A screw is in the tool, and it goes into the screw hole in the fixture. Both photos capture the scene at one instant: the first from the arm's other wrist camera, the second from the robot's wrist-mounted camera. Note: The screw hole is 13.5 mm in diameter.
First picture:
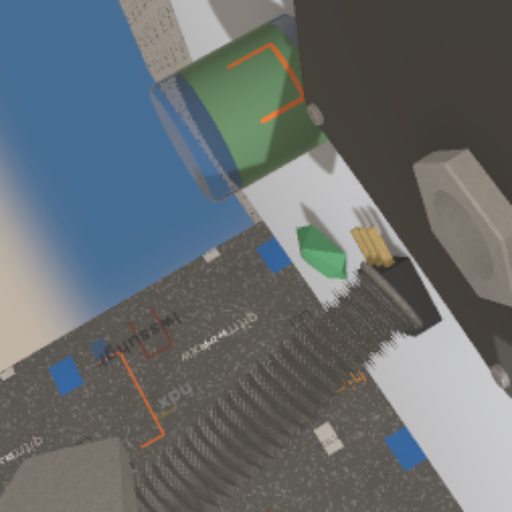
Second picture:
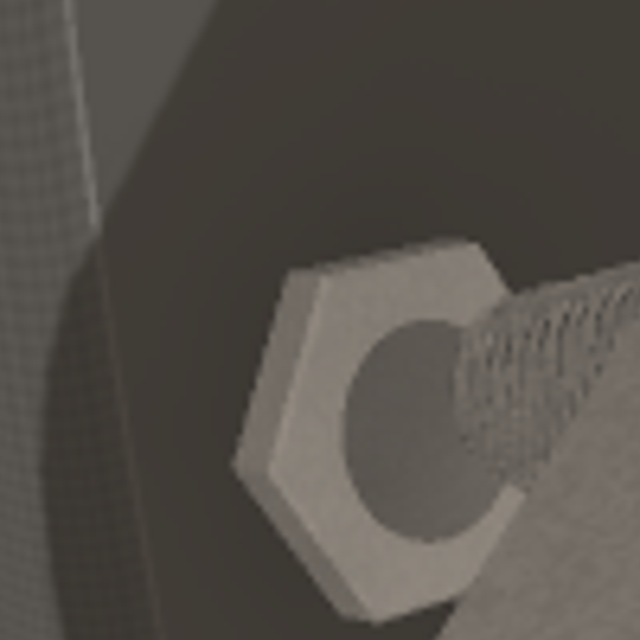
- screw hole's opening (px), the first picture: (463, 235)
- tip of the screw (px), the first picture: (393, 291)
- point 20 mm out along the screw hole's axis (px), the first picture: (333, 314)
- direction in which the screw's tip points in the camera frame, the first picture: [0.72, -0.69, -0.07]
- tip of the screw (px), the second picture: (538, 395)
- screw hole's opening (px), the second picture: (431, 431)
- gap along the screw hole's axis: 11 mm
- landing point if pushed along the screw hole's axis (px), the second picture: (413, 382)
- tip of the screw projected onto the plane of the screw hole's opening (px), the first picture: (463, 248)
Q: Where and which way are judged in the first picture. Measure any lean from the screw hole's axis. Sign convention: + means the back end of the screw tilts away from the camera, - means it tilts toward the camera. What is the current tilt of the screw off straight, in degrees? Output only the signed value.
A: +9
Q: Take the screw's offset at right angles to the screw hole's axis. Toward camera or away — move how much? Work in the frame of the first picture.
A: 3 mm toward the camera.
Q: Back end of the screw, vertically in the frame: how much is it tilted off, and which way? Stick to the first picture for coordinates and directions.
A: 12°, down
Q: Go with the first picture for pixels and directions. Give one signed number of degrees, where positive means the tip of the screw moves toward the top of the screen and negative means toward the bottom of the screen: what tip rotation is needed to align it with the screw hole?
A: -12
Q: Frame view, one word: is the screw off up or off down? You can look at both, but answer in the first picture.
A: down
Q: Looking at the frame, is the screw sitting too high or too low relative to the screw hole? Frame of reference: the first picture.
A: Too low
